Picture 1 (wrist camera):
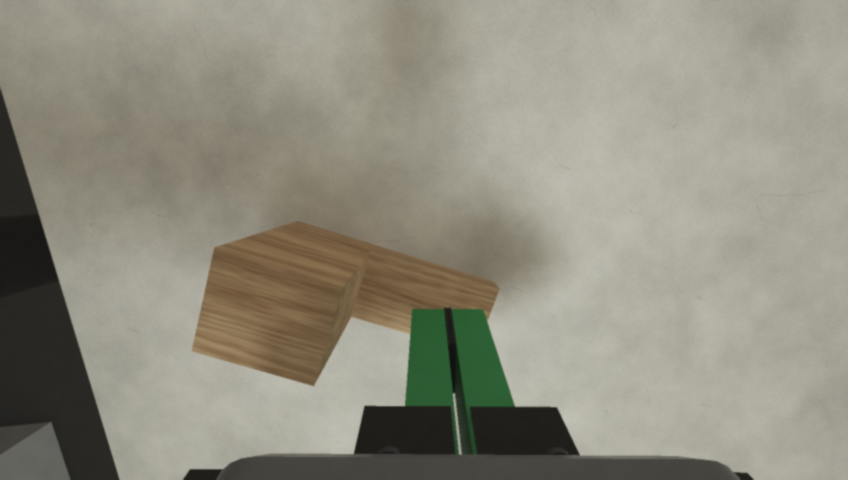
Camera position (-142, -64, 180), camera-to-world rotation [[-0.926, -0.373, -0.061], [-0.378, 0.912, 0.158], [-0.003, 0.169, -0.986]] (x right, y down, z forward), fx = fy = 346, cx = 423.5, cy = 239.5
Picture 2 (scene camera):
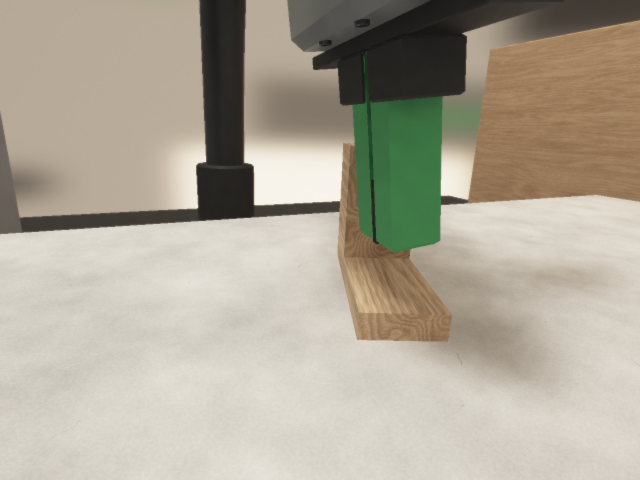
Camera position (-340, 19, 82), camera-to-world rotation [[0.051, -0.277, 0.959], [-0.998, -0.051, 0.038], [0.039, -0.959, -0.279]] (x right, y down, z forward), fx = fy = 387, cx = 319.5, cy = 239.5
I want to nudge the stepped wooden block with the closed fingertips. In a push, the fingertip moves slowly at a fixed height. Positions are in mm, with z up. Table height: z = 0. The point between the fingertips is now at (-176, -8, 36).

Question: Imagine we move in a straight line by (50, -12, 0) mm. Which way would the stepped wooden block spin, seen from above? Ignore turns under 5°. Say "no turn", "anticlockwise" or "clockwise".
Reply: anticlockwise

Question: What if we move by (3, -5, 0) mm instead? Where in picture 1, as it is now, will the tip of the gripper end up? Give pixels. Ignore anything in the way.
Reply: (445, 318)

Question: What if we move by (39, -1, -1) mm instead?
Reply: (365, 294)

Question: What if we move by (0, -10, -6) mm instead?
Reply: (454, 304)

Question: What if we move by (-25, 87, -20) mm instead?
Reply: (424, 469)

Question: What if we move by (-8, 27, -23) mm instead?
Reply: (438, 361)

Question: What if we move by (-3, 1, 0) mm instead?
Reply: (452, 333)

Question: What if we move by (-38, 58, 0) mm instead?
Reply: (472, 463)
